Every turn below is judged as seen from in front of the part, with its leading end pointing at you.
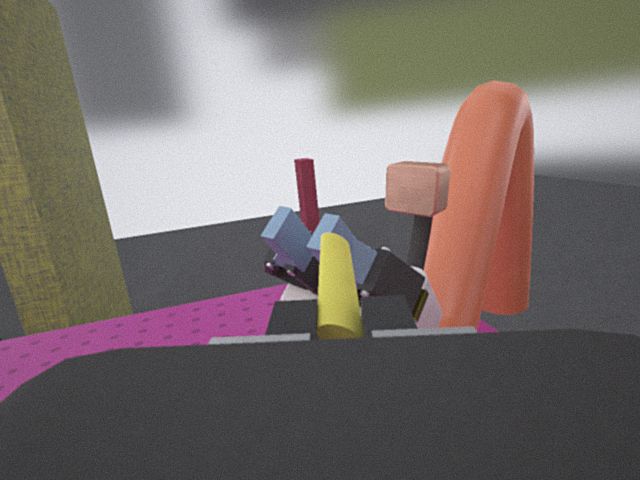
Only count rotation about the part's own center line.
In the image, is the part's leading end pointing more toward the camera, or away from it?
Away
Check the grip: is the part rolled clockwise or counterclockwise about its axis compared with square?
Counterclockwise
